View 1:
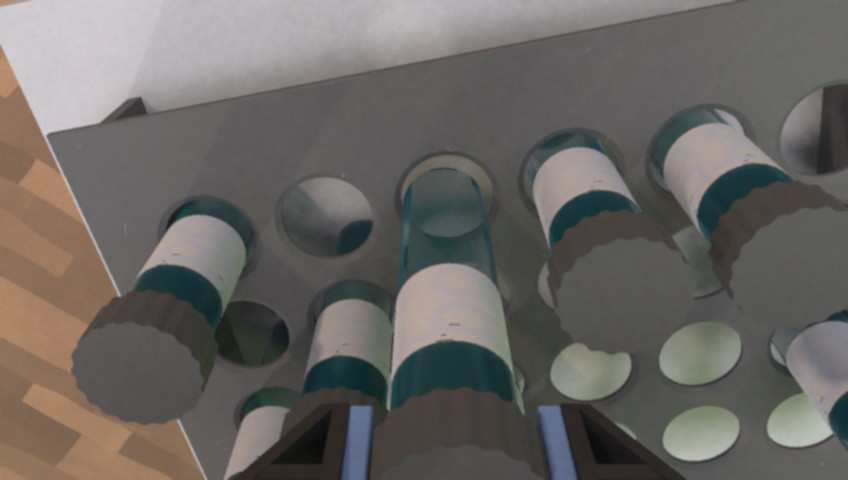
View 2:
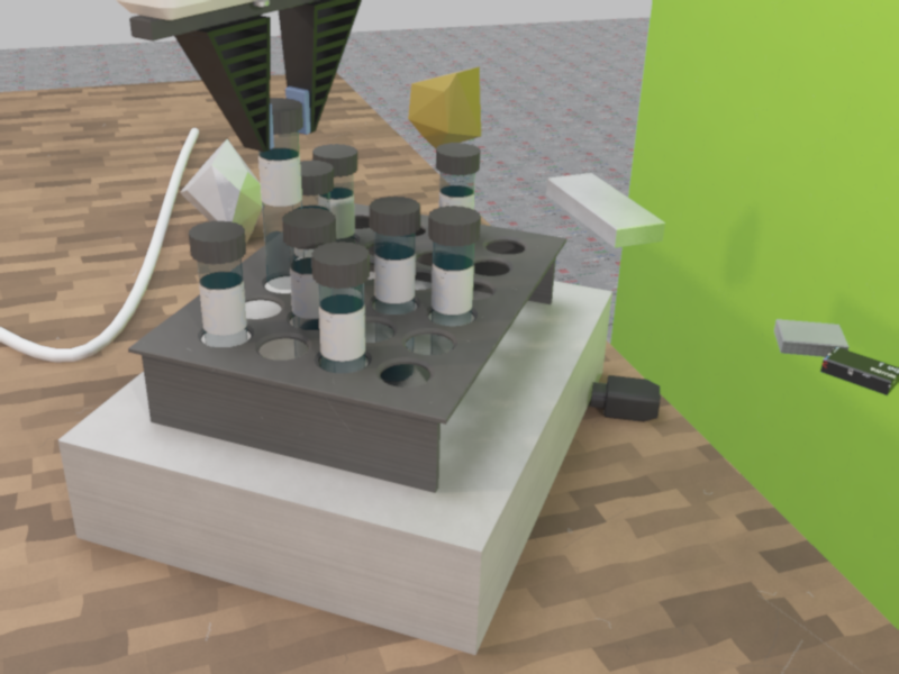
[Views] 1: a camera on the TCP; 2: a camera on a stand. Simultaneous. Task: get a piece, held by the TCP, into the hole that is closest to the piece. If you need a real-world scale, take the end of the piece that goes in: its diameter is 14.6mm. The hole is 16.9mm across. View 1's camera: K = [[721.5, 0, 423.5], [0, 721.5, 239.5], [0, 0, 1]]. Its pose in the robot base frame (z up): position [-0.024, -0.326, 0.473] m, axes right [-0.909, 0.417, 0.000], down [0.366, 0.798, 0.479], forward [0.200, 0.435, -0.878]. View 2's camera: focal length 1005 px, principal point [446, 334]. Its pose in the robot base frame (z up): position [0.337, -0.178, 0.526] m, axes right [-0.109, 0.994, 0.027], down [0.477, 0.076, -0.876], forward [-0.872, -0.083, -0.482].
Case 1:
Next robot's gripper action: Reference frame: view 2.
It's lined up and straight, so push it straight in.
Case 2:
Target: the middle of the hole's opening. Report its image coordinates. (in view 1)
[447, 200]
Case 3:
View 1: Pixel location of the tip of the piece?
[443, 202]
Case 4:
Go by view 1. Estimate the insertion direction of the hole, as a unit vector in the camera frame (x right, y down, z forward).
[0.00, -0.48, 0.88]
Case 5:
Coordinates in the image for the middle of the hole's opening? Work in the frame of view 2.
[287, 281]
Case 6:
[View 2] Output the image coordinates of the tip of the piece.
[286, 282]
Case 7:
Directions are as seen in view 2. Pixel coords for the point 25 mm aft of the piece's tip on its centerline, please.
[283, 222]
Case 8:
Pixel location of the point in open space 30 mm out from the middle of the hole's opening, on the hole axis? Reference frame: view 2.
[283, 209]
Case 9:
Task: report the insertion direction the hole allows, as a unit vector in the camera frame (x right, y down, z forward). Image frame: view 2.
[-0.03, 0.88, 0.48]
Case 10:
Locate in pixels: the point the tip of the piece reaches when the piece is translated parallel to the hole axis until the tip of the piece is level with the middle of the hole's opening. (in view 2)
[286, 282]
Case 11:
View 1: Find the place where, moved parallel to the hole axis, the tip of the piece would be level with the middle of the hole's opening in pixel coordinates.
[443, 202]
